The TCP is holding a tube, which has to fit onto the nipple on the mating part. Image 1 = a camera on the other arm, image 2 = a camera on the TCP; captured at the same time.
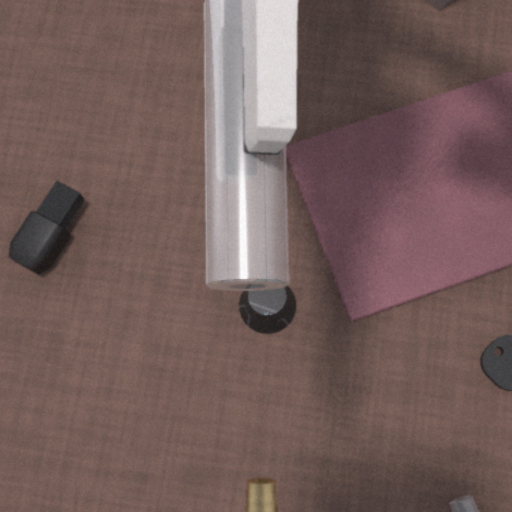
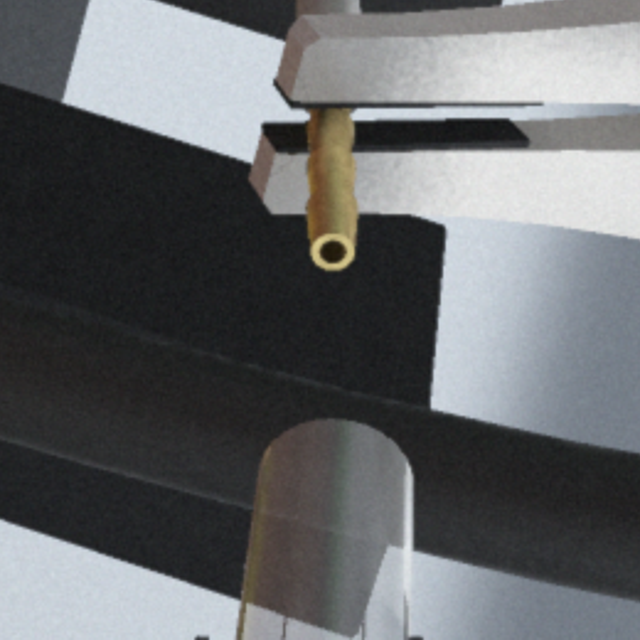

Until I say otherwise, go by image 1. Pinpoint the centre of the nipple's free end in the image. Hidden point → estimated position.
[261, 480]

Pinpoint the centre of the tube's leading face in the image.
[247, 286]

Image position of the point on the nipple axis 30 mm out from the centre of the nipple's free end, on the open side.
[261, 231]

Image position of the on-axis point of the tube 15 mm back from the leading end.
[245, 166]

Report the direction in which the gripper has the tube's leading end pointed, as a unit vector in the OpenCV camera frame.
[0.02, 0.99, -0.14]

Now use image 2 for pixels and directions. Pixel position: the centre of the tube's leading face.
[335, 478]

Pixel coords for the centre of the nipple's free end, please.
[332, 251]

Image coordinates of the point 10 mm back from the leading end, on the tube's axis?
[326, 597]

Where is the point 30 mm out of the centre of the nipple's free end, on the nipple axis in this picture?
[338, 534]

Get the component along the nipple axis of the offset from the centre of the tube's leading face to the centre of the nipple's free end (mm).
23.3 mm

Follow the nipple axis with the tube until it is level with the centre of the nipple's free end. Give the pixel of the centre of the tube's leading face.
[331, 270]

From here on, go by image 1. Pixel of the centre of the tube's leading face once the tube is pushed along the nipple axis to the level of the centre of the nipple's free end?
[247, 481]

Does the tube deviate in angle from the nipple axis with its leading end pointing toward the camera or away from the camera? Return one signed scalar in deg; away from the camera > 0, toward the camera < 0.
-3.7

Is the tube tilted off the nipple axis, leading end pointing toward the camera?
Yes

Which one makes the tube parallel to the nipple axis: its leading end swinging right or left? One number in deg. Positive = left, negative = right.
1.1

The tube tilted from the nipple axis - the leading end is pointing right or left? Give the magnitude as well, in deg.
Right, 1.1°

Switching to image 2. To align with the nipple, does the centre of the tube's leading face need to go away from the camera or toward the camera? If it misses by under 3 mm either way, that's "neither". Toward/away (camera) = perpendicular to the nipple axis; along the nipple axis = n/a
neither

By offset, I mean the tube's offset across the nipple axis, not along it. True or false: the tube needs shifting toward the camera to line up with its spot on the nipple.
True

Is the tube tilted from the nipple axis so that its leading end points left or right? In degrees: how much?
Right, 3.8°

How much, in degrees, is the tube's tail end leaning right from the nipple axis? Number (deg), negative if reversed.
-3.8
